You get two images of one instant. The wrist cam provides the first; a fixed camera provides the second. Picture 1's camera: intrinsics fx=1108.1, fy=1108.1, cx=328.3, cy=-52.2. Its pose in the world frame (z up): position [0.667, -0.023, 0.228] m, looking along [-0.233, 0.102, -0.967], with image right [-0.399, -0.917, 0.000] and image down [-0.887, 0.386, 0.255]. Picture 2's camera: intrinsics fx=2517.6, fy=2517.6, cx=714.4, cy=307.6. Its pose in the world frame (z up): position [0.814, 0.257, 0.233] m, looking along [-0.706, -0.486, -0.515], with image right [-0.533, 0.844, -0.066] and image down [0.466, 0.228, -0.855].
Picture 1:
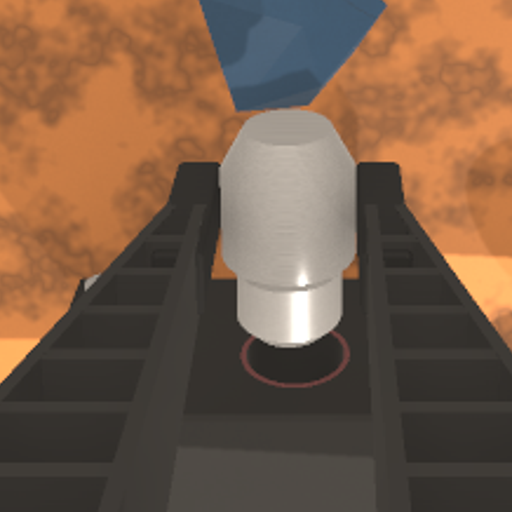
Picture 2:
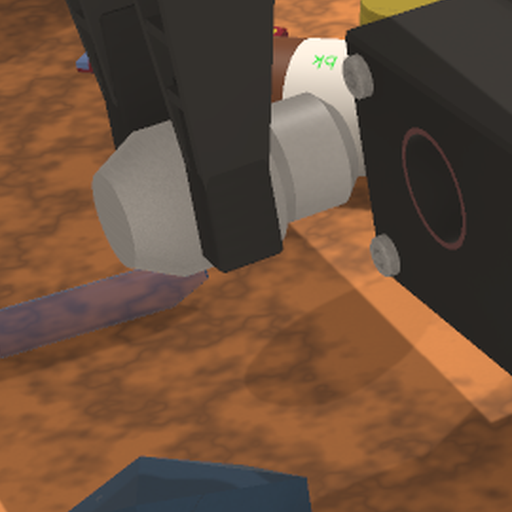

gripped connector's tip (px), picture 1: [289, 325]
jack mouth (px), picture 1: [295, 353]
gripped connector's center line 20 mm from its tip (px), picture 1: [288, 215]
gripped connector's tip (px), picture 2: [339, 142]
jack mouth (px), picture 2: [433, 188]
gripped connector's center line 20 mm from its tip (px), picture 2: [214, 185]
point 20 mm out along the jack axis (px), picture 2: [315, 231]
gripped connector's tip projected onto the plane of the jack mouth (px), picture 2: [424, 113]
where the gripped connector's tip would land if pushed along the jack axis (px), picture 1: [290, 400]

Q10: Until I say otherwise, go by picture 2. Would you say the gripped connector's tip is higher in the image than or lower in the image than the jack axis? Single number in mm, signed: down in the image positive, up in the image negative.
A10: -11.1

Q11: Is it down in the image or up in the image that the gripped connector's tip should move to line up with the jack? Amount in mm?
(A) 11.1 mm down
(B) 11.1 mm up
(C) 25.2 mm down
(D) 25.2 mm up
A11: A

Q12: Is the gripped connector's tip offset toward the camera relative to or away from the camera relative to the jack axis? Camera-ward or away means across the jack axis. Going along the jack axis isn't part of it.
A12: toward

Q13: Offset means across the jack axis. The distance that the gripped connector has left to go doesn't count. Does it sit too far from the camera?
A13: No.
